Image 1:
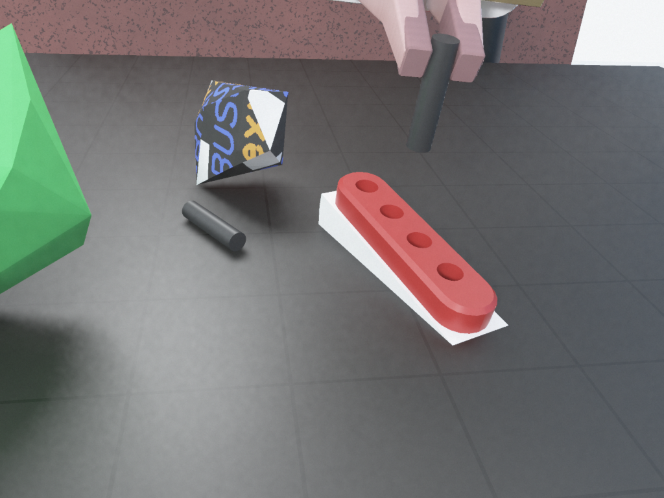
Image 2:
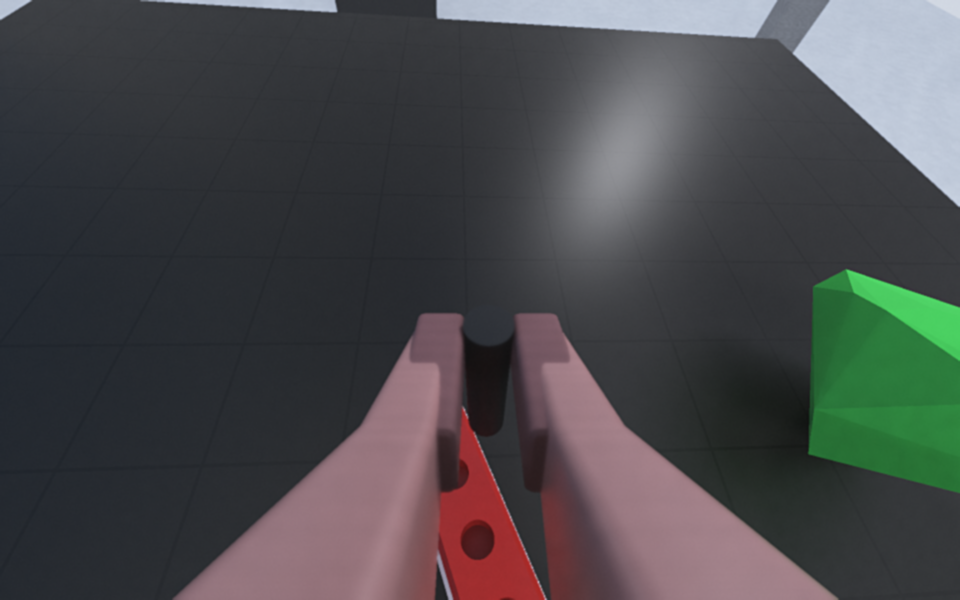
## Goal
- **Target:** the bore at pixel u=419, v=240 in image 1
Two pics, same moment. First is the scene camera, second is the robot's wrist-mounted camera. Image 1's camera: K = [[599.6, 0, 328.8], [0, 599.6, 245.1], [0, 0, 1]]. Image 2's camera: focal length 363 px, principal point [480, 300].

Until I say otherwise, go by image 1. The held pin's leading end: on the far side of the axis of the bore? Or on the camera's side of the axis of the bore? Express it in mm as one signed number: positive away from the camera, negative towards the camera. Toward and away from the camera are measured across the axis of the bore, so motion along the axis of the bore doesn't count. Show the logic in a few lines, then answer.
Image 1: tip at [418, 146], bore at [419, 240]
Image 2: tip at [485, 419], bore at [453, 473]
Let g be the gap along the axis, d the offset away from image 1's camera, and s the offset to the right in image 1
s ≈ -8.4 mm
In image 1 it looks 27.9 mm out along the axis: 0.81 g + 0.58 d + 0.01 s = 27.9
In image 2 it looks 9.0 mm out along the axis: 0.29 g - 0.8 d + 0.52 s = 9.0
Solving: g = 36.9 mm, d = -3.3 mm
Answer: -3.3
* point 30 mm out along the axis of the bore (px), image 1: [440, 166]
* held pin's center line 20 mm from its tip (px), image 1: [433, 85]
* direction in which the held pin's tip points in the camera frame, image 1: [-0.13, 0.78, 0.61]
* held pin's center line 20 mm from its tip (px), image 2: [487, 372]
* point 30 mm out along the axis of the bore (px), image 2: [446, 433]
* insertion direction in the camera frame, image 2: [0.00, 0.67, 0.75]
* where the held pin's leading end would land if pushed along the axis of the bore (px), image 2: [484, 471]
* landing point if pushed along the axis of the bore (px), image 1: [394, 239]
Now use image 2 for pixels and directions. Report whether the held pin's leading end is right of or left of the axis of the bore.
right
